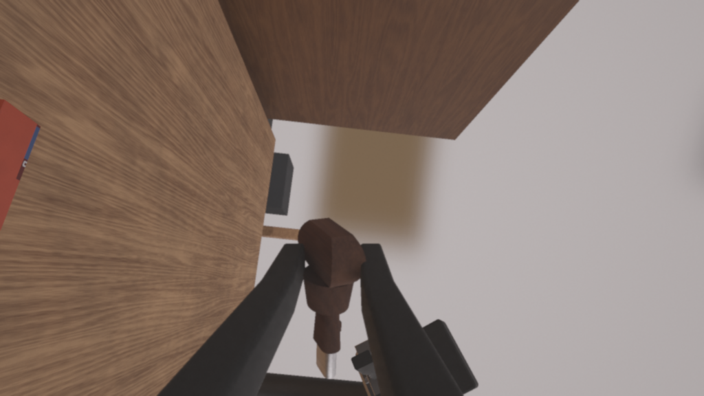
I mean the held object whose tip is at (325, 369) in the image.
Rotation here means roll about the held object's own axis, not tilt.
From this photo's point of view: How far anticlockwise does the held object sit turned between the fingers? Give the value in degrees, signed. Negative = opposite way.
27
